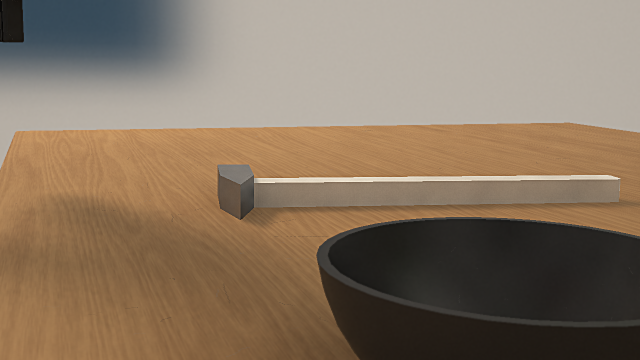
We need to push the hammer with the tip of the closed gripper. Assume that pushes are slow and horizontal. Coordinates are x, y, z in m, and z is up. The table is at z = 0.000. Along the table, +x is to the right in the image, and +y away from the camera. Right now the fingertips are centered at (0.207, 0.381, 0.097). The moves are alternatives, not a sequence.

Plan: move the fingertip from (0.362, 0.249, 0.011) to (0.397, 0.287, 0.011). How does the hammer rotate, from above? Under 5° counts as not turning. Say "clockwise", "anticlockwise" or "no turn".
no turn

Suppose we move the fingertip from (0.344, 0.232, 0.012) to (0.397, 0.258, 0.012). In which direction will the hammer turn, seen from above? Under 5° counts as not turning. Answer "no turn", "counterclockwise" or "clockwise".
counterclockwise

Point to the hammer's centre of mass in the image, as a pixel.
(271, 188)

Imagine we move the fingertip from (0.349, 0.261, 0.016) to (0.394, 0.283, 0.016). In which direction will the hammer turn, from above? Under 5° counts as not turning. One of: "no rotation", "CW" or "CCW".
no rotation
